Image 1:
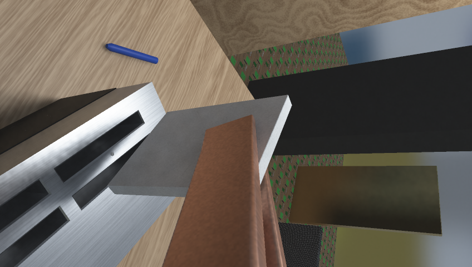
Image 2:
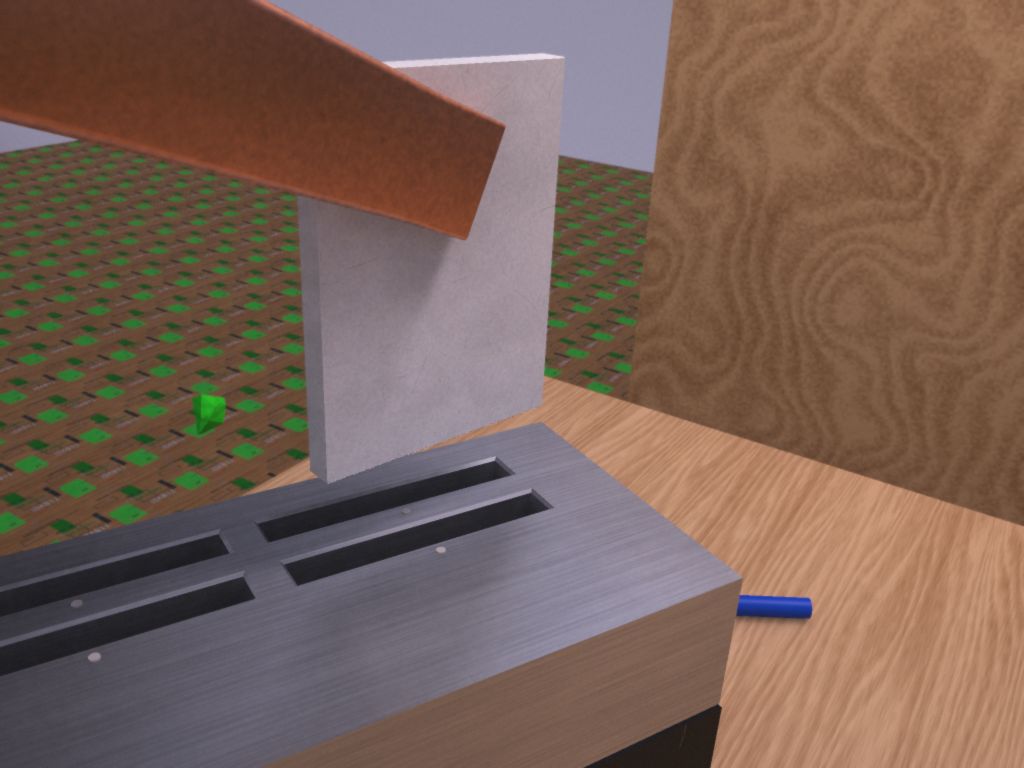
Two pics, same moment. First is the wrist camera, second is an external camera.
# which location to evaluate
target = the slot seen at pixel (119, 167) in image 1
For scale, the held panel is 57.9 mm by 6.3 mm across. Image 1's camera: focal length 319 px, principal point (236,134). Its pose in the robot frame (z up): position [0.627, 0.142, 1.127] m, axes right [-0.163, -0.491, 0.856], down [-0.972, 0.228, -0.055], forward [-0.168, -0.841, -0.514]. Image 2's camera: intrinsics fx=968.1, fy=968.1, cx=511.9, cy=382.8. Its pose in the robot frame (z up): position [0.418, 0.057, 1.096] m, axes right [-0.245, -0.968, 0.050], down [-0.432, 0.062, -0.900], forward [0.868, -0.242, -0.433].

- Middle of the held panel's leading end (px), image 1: (143,148)
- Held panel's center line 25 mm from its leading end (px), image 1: (178,146)
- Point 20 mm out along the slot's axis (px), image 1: (144,167)
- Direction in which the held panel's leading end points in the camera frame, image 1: [-0.85, 0.07, 0.52]
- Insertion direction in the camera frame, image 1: [-0.86, 0.05, 0.51]
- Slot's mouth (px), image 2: (424,532)
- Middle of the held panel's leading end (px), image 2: (434,436)
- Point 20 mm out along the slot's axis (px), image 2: (425,451)
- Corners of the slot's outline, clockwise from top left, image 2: (283,561), (531,490), (550,507), (297,583)
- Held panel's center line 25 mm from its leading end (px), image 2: (436,328)
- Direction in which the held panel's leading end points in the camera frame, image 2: [-0.05, 0.91, 0.42]
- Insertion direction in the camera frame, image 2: [-0.05, 0.90, 0.43]
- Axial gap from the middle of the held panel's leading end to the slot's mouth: 18.2 mm
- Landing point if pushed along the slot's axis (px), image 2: (433,507)
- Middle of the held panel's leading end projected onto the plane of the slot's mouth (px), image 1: (120,149)
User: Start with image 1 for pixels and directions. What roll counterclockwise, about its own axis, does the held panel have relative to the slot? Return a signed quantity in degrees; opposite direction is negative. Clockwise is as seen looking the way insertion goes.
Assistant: +10
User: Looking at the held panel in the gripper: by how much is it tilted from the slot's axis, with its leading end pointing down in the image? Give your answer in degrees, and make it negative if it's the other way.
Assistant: +1
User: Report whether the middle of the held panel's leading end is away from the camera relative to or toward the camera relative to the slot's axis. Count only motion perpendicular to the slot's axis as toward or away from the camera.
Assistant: Away
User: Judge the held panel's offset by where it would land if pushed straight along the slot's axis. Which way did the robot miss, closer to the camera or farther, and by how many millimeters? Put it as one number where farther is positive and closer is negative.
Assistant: +1.0 mm
